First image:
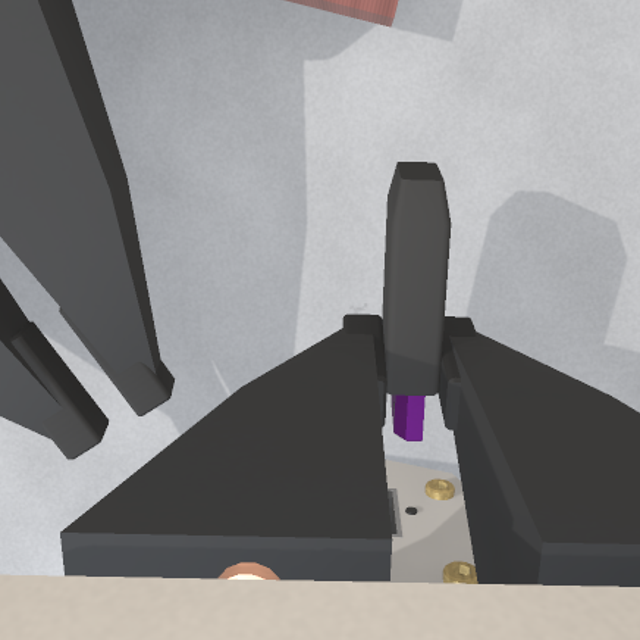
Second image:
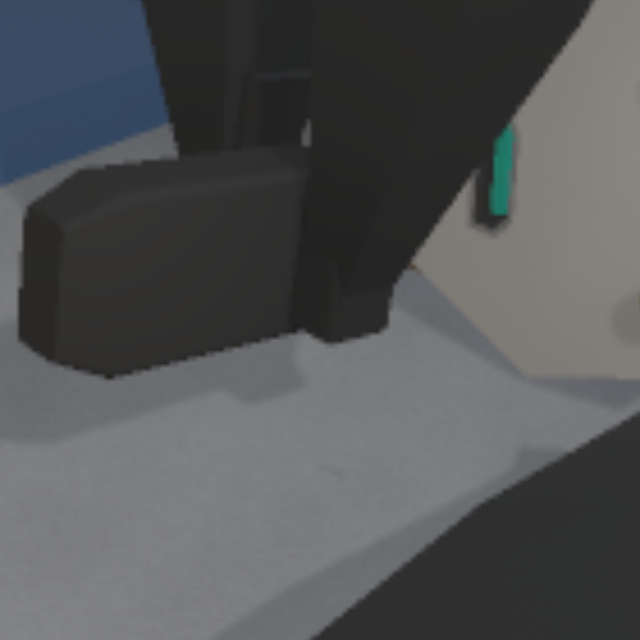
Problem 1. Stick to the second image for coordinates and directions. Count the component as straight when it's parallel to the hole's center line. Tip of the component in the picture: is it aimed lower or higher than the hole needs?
lower

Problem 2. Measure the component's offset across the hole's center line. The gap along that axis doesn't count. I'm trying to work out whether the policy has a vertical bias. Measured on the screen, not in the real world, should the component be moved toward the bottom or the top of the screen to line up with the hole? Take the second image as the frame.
Top

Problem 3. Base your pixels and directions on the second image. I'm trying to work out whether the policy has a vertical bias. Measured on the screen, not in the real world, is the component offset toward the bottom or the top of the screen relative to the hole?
Bottom

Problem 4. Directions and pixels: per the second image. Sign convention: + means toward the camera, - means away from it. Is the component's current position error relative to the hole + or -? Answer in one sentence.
The error is -.

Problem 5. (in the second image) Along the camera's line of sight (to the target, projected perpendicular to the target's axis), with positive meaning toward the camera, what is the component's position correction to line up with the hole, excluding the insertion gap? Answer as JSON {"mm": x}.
{"mm": 5.0}

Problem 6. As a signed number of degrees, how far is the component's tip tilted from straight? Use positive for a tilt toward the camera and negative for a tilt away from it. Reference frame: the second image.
-6°

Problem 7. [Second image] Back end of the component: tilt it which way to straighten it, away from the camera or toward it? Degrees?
Away from the camera, 6°
